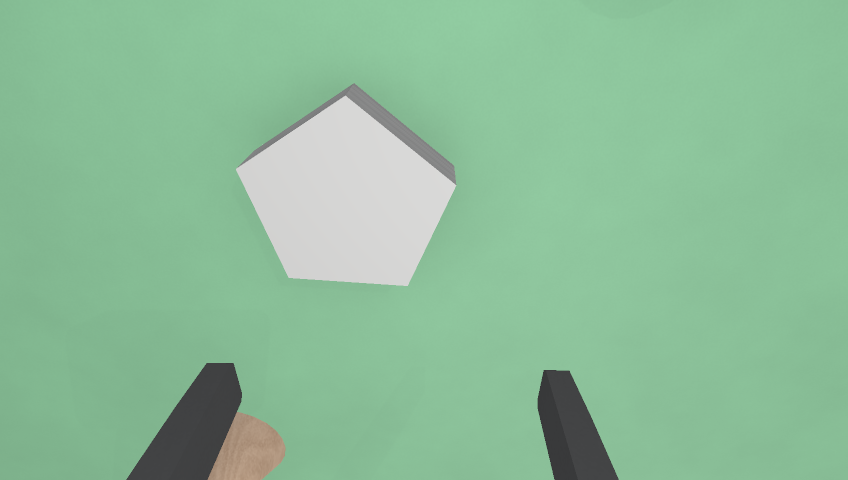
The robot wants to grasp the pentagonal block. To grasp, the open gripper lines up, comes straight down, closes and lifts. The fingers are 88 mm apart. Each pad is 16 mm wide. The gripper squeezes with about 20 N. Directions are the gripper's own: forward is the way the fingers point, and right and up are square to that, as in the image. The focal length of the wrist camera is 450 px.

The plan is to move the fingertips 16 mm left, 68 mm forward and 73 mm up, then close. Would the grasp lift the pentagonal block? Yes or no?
No
